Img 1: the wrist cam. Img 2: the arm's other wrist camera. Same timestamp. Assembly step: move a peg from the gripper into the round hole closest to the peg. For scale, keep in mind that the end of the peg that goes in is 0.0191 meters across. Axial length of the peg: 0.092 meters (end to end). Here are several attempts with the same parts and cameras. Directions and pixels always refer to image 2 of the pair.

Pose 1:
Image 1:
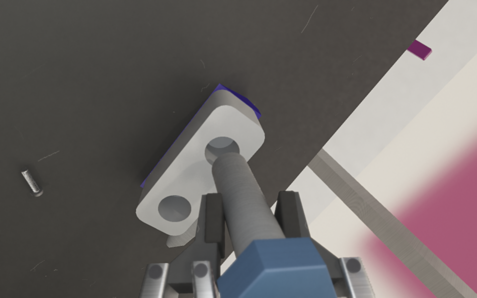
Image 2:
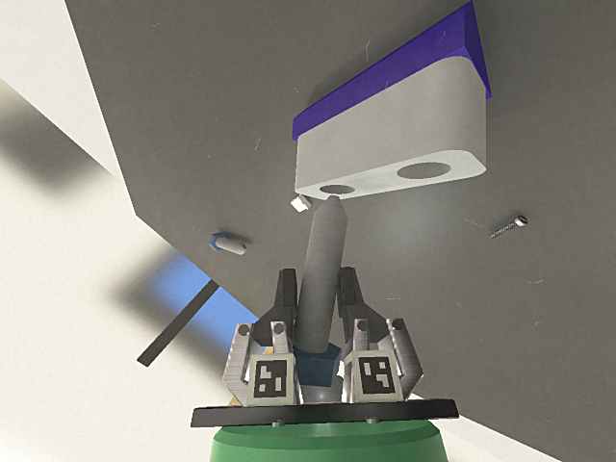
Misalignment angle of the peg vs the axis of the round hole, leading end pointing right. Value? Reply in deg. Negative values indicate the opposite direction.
7

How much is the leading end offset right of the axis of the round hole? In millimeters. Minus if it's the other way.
-1.4

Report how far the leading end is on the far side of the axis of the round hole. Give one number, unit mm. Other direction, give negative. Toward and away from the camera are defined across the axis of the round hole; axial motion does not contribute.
-1.6

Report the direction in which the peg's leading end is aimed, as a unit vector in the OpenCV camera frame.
[0.17, -0.98, 0.11]

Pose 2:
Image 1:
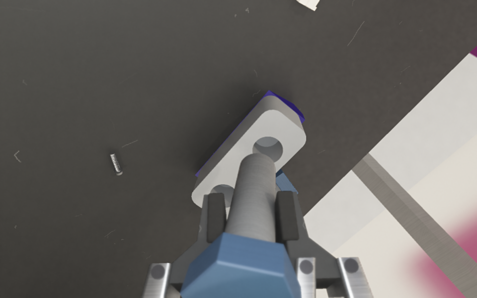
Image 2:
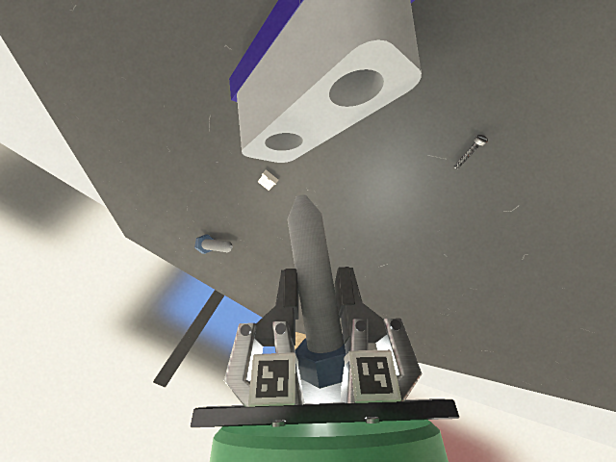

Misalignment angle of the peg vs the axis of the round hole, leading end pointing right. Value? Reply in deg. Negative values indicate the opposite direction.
-3

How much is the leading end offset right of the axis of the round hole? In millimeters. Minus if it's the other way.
6.2

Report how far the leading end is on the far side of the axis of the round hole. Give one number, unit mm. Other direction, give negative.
7.7

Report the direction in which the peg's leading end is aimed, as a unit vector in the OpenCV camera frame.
[-0.16, -0.98, 0.07]

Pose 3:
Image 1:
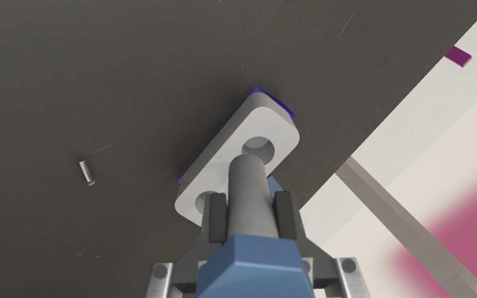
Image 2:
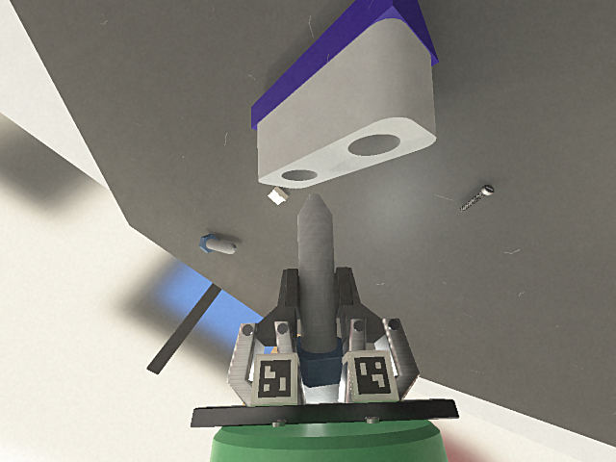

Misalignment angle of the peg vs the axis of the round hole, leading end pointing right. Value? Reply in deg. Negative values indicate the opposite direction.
0

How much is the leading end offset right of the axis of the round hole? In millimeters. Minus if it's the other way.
7.7

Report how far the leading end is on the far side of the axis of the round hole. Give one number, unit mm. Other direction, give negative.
0.4

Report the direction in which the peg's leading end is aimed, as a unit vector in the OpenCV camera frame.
[-0.03, -1.00, 0.06]
